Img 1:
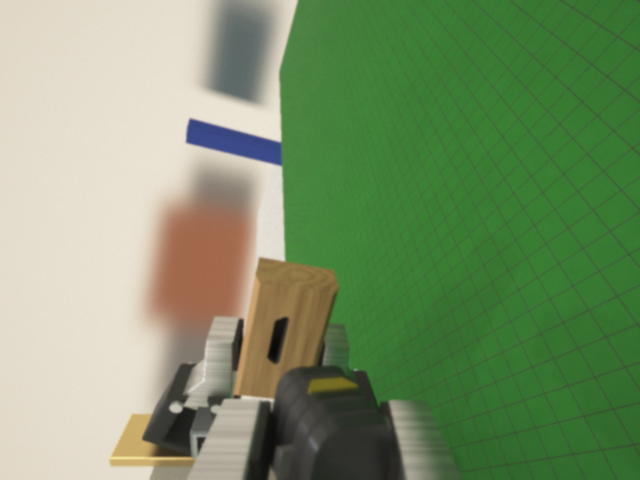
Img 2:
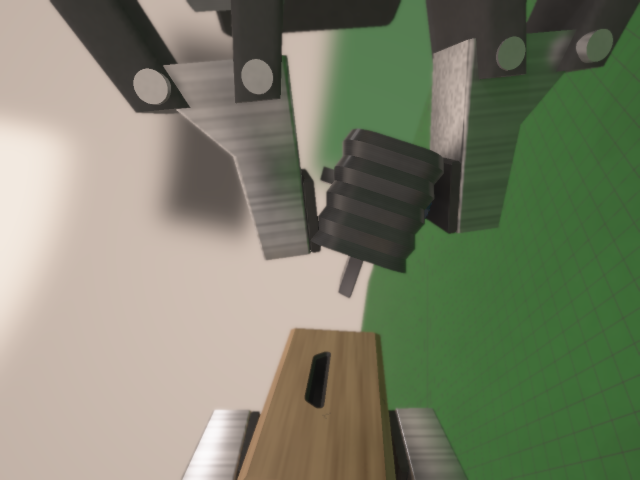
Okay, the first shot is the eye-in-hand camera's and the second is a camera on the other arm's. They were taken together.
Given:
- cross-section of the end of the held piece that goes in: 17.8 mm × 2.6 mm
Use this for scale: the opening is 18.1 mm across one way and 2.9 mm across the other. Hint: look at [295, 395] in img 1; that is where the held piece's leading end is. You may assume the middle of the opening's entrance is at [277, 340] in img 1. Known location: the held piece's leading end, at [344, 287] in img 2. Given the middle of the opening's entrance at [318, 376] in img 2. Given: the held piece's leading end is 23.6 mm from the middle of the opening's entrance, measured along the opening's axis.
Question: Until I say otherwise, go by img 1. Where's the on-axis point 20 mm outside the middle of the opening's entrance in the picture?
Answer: [275, 384]
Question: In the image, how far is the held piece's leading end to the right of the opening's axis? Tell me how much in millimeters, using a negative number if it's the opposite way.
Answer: 5.7
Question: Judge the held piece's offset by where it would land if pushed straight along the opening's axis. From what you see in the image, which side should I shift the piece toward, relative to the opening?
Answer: The left
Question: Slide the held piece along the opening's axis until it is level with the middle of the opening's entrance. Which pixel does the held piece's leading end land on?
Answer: [294, 341]
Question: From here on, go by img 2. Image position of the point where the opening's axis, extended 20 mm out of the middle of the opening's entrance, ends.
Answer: [318, 302]
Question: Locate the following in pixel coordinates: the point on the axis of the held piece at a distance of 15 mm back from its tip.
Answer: [367, 221]
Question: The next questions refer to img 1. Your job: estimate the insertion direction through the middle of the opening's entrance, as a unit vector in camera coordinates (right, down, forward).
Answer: [-0.09, -0.38, 0.92]
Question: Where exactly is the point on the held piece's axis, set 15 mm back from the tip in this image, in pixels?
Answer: [317, 431]
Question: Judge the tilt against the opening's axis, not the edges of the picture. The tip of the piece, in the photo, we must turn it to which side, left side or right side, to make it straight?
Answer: right
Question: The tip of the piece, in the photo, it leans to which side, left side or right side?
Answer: left
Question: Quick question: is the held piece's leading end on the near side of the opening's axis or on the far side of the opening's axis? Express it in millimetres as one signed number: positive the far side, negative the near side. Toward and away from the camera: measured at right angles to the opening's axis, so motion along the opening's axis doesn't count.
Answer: 0.4
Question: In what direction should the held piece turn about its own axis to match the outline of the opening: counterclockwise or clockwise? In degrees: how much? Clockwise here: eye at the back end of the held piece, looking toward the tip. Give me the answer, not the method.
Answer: counterclockwise, 1 degree
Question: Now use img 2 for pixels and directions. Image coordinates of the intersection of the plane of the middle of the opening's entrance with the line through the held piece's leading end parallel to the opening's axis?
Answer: [342, 376]
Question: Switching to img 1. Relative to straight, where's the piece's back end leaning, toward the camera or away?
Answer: It's leaning toward the camera.
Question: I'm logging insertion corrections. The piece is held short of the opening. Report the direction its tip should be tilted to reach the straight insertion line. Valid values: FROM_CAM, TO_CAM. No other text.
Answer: TO_CAM
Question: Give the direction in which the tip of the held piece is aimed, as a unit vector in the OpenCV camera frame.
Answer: [-0.42, -0.20, 0.88]
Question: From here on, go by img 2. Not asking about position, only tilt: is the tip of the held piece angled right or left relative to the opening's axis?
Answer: left
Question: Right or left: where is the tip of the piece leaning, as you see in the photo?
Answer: left
